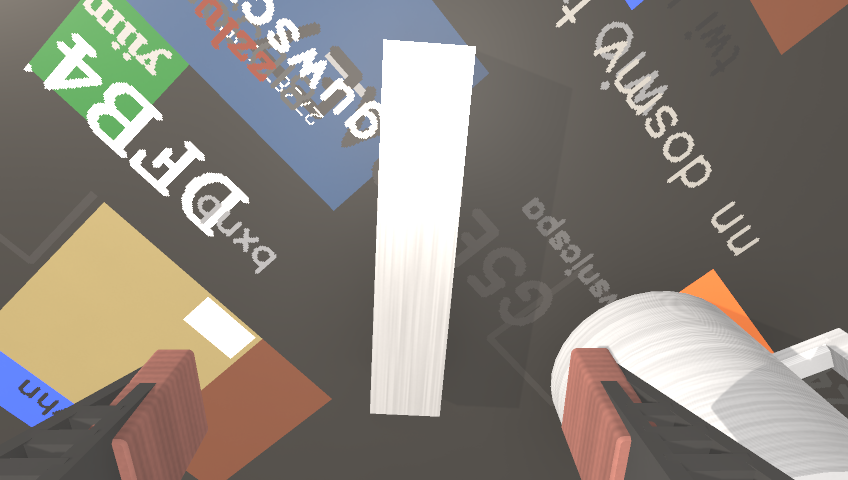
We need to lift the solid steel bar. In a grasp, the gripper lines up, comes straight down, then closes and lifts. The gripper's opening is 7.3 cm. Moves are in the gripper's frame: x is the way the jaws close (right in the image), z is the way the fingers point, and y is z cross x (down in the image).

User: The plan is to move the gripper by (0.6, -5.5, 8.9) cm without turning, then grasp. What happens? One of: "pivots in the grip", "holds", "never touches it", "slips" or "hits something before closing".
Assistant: pivots in the grip

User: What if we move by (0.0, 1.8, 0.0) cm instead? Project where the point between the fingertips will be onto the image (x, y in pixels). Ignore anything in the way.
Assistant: (386, 460)

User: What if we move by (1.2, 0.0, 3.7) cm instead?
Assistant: (436, 302)

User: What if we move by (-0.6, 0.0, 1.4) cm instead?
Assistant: (360, 350)

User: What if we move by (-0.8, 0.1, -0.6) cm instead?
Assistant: (342, 412)
